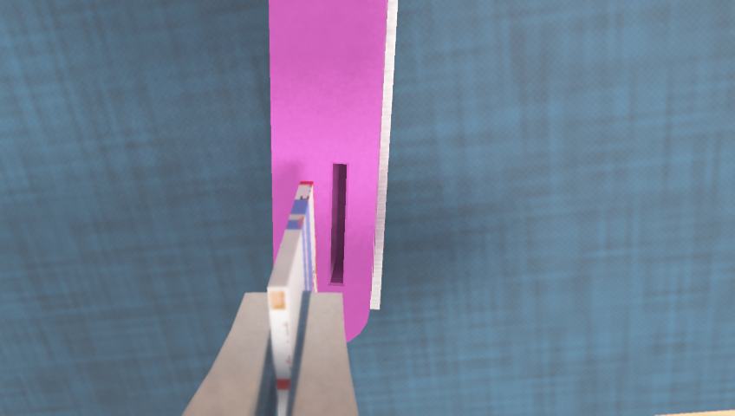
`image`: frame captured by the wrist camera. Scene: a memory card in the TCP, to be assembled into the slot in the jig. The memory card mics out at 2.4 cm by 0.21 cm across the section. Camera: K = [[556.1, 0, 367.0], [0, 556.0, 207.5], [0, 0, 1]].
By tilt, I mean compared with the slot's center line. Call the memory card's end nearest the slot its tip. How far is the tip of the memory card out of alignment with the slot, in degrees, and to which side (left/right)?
4 degrees, left

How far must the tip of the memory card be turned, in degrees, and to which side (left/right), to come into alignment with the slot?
4 degrees, right

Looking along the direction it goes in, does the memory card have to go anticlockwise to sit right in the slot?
No

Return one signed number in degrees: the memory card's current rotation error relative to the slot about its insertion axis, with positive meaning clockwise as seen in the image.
-2

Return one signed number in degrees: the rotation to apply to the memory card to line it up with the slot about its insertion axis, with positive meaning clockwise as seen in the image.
2

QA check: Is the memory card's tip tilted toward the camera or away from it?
The tip is tilted 2° toward the camera.

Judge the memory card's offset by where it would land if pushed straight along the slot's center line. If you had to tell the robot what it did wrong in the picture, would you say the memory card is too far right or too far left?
I'd say it's too far left.

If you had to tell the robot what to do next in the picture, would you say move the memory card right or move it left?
I'd say move it right.
